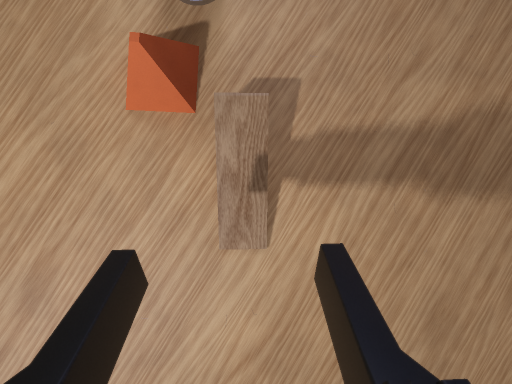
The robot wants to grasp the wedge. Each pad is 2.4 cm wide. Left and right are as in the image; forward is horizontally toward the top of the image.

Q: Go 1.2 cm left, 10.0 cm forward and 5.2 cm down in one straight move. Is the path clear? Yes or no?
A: Yes
